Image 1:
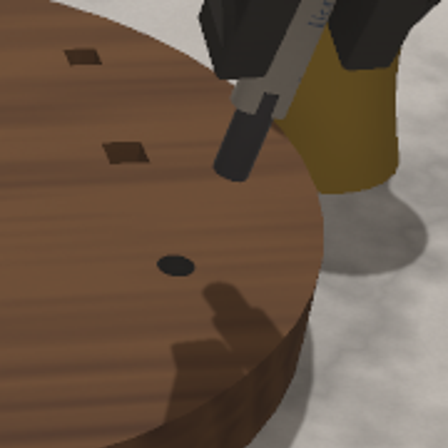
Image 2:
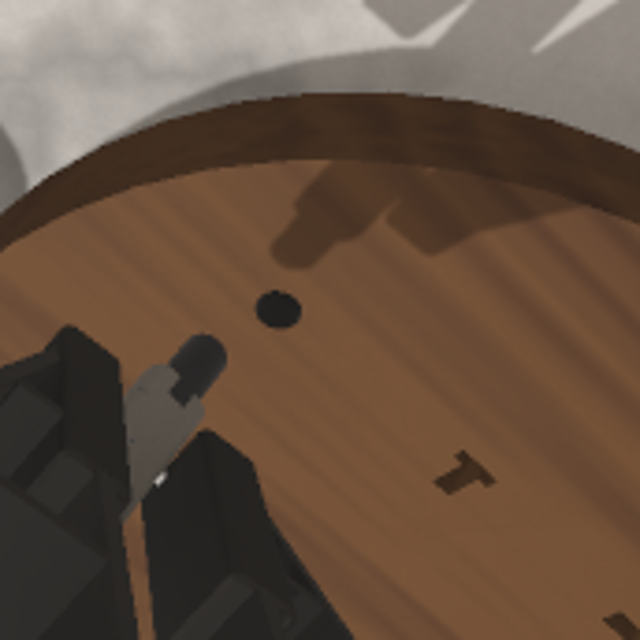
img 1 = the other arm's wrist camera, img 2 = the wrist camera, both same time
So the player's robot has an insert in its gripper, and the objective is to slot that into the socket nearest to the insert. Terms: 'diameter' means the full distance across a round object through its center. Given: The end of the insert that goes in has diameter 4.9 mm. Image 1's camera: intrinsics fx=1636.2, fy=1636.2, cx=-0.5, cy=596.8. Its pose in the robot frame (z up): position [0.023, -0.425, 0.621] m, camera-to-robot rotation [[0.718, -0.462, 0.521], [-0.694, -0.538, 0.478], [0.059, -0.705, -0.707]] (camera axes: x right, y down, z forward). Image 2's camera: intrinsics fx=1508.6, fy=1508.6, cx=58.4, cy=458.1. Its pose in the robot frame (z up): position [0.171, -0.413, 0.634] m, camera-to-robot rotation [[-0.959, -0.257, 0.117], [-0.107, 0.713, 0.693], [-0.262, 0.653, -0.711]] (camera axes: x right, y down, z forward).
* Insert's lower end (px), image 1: (229, 172)
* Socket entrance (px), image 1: (176, 265)
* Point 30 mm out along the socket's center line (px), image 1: (210, 51)
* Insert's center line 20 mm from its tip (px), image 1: (292, 25)
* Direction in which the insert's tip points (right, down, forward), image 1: [-0.28, 0.71, 0.65]
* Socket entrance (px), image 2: (278, 310)
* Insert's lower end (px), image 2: (205, 354)
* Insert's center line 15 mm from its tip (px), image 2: (149, 424)
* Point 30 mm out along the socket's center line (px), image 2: (227, 496)
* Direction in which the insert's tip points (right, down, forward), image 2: [0.43, -0.50, 0.76]
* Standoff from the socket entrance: 0.012 m
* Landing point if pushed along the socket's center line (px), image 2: (228, 284)
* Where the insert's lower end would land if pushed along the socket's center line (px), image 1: (214, 255)
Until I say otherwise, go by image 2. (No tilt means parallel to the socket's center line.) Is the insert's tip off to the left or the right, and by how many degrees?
The right, 11°
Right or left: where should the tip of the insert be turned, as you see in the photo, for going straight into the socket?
left
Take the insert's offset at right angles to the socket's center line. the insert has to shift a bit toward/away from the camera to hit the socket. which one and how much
away, 2 mm
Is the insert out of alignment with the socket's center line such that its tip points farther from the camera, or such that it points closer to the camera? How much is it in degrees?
Farther, 7°
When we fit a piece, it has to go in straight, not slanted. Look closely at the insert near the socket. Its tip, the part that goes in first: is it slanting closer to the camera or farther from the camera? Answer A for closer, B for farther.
B
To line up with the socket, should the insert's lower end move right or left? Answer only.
Right
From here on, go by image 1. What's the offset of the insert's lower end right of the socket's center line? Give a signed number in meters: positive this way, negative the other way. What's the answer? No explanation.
0.005
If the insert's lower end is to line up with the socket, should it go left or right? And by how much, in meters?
Left, 0.005 m
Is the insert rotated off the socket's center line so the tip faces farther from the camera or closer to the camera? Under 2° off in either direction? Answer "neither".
Closer
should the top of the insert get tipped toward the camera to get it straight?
yes
